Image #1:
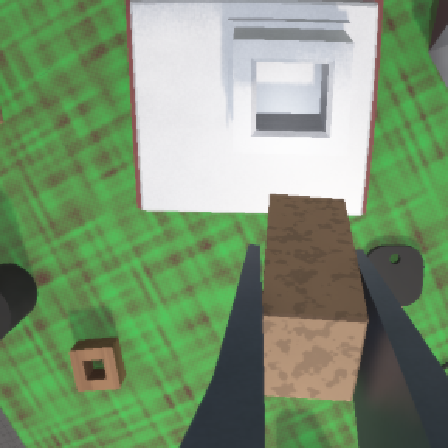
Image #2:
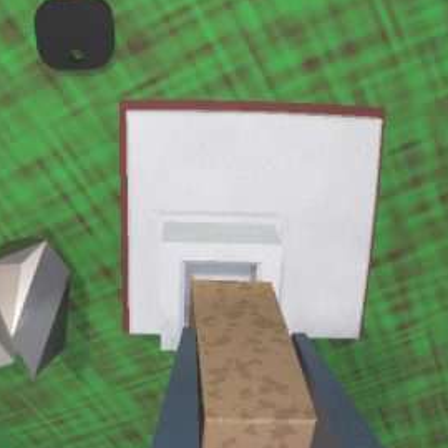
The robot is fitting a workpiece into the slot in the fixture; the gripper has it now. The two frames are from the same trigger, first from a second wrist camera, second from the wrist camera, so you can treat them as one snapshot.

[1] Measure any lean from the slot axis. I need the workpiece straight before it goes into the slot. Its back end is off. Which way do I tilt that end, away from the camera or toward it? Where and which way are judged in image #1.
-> Away from the camera.
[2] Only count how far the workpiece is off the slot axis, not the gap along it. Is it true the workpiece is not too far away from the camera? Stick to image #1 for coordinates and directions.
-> No
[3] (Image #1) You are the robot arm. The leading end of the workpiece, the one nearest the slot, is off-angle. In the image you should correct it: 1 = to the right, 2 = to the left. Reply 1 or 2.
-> 2
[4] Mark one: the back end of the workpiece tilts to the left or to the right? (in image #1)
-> left
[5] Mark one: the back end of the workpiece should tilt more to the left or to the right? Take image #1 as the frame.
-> right
